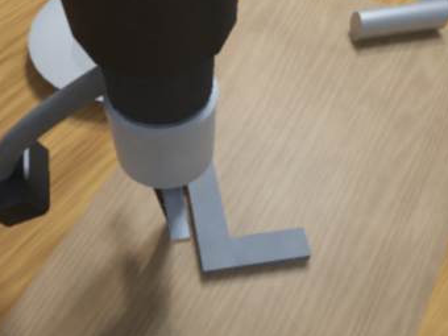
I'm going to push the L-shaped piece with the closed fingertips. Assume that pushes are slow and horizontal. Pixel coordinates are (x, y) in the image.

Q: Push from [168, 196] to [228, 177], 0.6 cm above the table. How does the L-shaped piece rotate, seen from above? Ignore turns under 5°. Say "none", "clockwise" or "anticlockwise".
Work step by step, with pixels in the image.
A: In the image, it goes mostly right.
The center of mass is at [230, 227].
The push's line passes above the center of mass.
Pushing right, above the center of mass, turns it clockwise.
Answer: clockwise
